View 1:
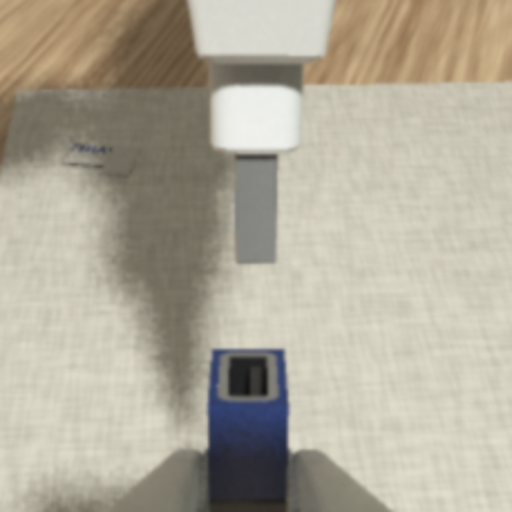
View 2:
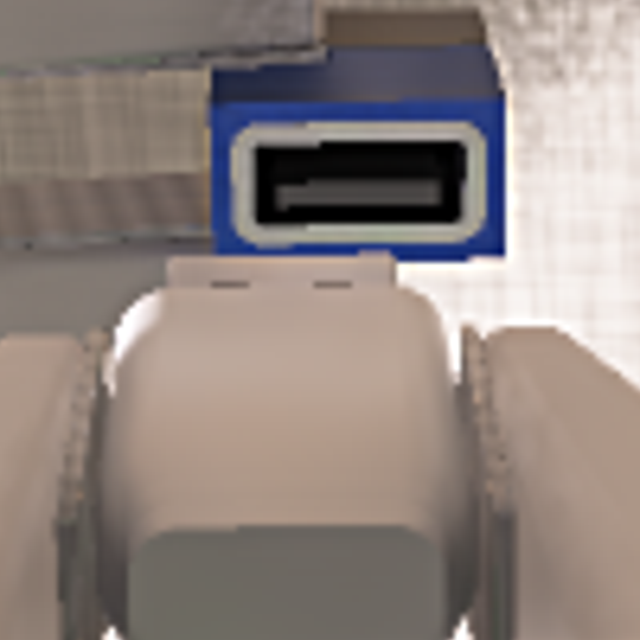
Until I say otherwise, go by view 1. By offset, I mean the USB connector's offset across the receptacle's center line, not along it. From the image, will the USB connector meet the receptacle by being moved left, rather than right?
Yes
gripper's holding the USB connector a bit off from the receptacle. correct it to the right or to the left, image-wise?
to the left
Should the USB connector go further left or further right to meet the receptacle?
left
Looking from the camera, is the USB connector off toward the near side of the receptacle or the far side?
Near side
